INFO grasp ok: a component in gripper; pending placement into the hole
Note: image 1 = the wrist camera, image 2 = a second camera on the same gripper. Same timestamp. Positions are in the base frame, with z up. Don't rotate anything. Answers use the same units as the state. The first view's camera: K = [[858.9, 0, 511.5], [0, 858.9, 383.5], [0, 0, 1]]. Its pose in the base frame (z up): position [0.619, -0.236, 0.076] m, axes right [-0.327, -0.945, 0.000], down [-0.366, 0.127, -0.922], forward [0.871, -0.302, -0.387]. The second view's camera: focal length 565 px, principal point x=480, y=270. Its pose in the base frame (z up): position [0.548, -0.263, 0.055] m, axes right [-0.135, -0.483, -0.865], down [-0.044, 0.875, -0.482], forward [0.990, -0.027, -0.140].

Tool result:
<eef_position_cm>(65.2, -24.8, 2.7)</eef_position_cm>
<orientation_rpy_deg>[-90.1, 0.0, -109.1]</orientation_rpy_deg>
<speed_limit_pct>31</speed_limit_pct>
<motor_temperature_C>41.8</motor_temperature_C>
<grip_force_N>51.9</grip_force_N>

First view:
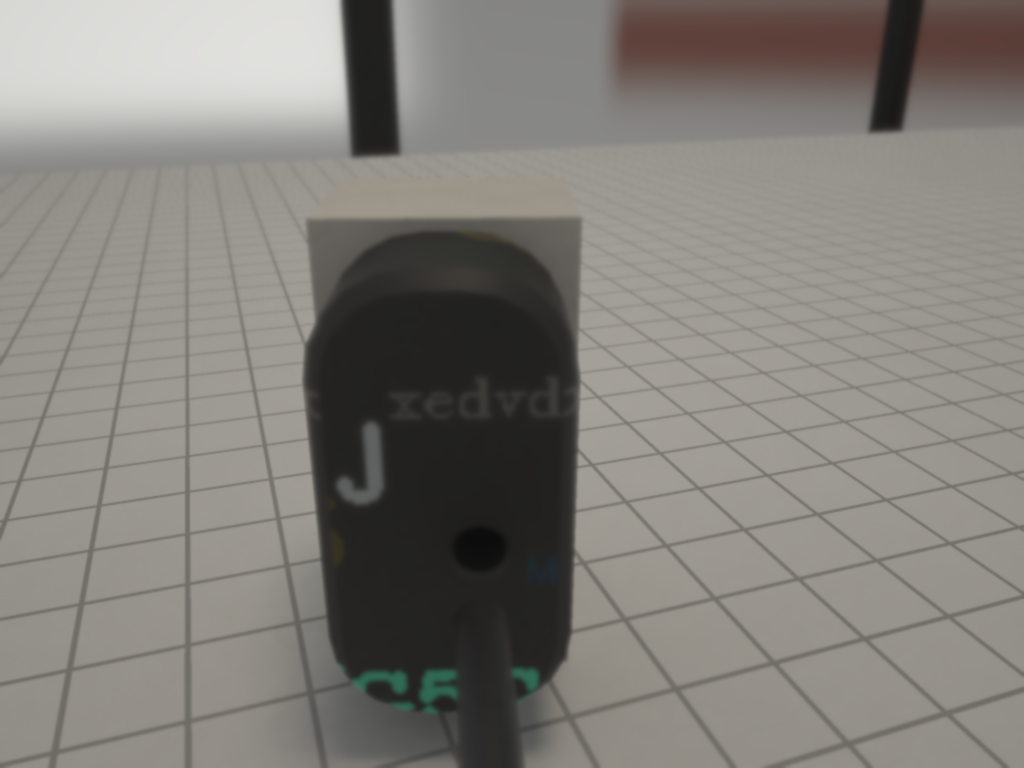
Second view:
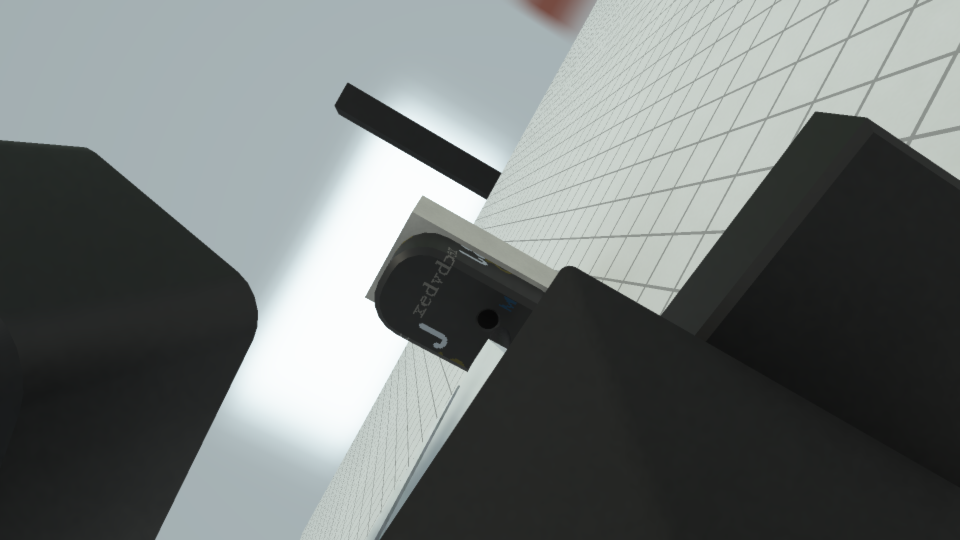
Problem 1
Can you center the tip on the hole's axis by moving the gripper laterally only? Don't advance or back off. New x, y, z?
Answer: (65.2, -24.8, 3.0)
